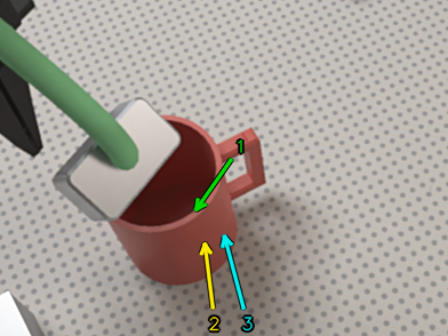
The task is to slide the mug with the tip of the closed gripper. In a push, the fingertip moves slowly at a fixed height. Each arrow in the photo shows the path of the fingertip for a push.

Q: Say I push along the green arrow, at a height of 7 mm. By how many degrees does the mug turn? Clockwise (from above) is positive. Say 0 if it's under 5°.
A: 0
